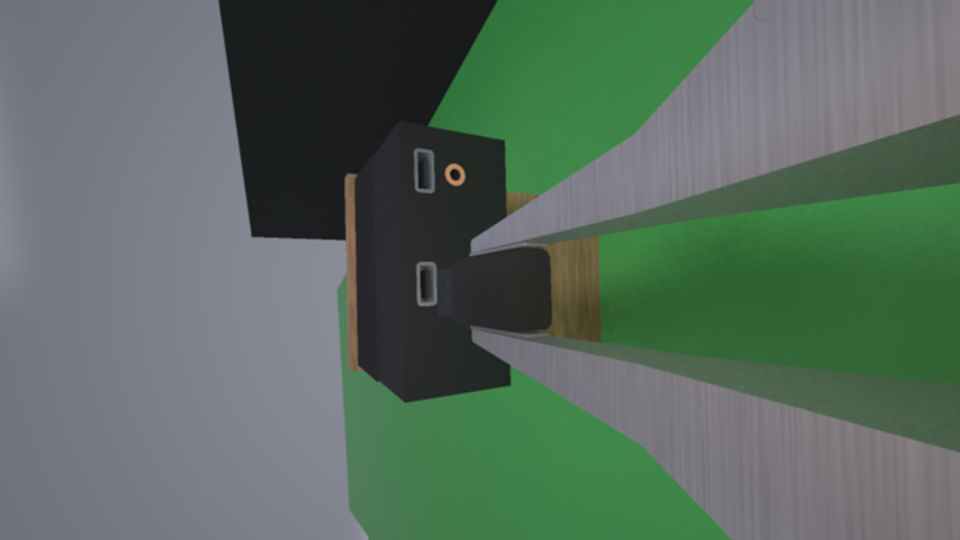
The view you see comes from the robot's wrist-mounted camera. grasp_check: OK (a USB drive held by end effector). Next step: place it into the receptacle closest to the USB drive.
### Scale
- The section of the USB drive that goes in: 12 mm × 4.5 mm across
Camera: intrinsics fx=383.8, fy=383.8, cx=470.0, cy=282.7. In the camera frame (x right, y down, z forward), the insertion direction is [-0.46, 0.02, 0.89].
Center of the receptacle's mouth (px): [426, 284]
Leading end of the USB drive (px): [444, 292]
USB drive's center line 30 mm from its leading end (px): [516, 289]
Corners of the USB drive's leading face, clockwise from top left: [436, 269], [452, 269], [452, 315], [437, 316]
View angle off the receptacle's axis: 20.8°
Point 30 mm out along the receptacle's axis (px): [467, 281]

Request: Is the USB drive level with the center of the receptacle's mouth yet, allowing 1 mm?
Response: No
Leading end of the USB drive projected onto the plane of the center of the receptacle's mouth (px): [410, 292]

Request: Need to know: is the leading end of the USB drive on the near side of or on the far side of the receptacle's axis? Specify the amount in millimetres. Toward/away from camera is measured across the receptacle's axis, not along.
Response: Near side, 6 mm

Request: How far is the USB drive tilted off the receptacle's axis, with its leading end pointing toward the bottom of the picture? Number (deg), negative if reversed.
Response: 1.0

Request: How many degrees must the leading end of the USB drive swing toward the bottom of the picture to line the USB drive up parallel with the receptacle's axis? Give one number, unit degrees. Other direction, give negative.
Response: -1.0

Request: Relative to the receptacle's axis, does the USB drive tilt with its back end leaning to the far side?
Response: Yes

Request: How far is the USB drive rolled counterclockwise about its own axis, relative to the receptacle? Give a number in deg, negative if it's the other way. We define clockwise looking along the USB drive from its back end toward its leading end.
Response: -0.7

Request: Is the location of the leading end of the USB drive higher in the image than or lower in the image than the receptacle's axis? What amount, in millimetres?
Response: Lower, 3 mm

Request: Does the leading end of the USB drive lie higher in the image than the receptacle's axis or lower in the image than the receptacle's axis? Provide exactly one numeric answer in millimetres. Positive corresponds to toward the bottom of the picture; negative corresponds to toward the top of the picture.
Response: 3
